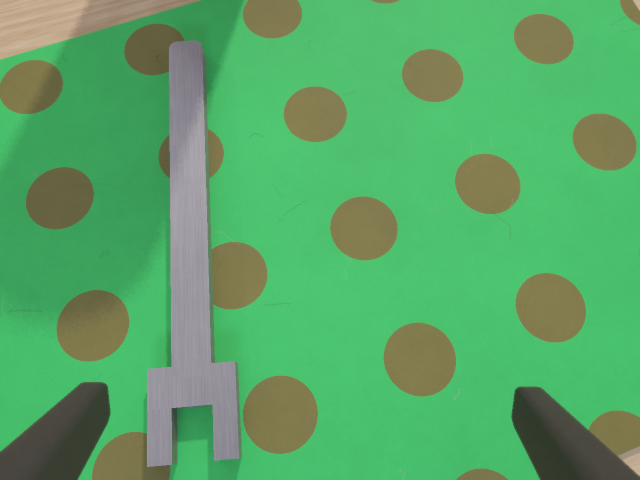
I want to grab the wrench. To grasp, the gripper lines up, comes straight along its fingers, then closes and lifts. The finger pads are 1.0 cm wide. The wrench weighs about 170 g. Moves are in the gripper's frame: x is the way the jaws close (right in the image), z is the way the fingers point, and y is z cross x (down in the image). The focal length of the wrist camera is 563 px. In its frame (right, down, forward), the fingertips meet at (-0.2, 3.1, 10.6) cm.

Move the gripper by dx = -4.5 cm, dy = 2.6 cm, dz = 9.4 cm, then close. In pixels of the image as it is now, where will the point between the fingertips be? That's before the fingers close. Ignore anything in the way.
(186, 314)

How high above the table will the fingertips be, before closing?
0.7 cm

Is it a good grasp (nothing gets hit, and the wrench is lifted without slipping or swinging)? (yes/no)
yes
